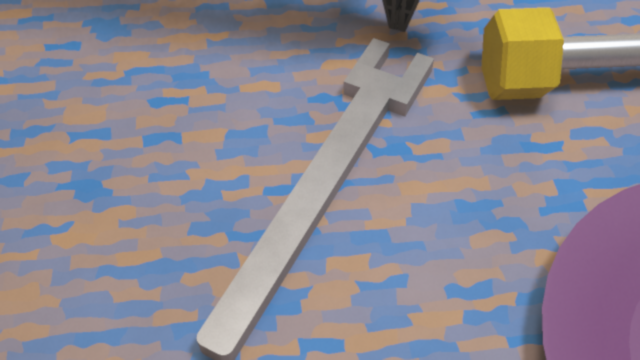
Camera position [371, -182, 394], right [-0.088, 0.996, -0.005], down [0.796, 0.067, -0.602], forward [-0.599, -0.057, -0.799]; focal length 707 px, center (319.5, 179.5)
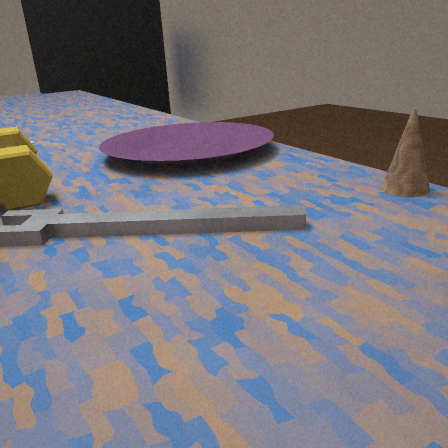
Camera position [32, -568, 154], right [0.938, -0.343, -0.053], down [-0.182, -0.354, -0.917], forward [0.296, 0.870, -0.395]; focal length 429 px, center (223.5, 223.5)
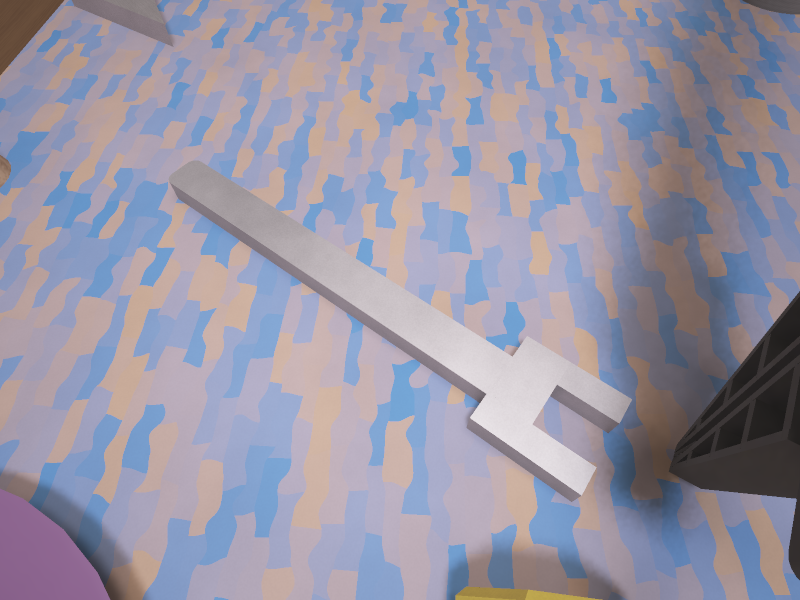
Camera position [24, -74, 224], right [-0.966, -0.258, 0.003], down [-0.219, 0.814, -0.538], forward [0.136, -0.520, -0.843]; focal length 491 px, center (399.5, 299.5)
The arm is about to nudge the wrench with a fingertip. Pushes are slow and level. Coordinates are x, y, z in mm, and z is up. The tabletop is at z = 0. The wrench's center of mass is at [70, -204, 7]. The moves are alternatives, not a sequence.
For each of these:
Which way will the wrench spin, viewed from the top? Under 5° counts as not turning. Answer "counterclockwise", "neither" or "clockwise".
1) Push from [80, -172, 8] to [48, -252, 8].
counterclockwise
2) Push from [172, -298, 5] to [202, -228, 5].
counterclockwise
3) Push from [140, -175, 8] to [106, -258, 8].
clockwise
